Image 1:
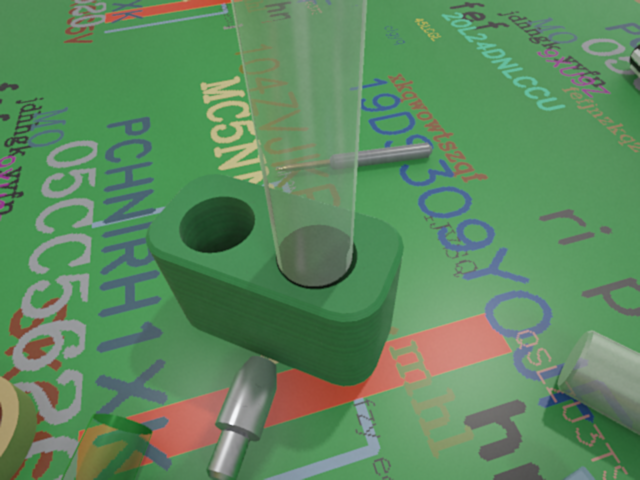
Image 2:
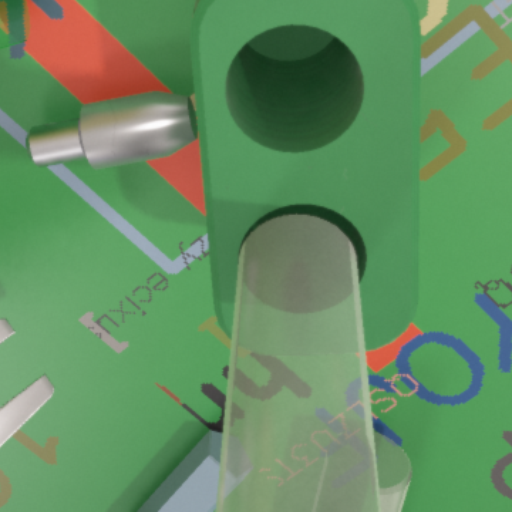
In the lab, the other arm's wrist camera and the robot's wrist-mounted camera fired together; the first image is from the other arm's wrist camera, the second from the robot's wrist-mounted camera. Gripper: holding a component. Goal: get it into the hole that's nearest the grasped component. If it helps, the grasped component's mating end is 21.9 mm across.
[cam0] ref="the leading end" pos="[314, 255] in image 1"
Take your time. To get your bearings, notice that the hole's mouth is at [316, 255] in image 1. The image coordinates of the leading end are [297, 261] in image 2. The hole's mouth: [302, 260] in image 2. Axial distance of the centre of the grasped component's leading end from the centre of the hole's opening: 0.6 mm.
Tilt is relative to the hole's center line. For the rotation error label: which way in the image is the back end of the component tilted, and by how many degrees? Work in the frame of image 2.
Left, 2°

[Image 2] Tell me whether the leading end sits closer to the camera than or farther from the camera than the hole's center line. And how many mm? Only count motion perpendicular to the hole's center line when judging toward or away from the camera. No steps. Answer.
0 mm

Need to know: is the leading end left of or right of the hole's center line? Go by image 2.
Left

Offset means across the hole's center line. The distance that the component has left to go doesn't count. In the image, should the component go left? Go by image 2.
No

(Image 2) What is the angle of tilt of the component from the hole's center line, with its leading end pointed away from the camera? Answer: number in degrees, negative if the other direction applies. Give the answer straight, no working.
-2

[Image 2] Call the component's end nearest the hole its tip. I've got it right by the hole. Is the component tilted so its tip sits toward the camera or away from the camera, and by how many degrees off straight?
Tip toward the camera, 2°
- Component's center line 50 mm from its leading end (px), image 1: [306, 115]
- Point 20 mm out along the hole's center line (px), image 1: [312, 208]
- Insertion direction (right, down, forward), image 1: [0.04, 0.64, 0.77]
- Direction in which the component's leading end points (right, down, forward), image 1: [0.02, 0.60, 0.80]
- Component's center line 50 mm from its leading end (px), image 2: [298, 473]
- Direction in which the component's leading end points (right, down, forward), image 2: [0.04, -0.42, 0.91]
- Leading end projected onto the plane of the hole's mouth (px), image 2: [297, 259]
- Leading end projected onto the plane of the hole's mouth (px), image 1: [314, 257]
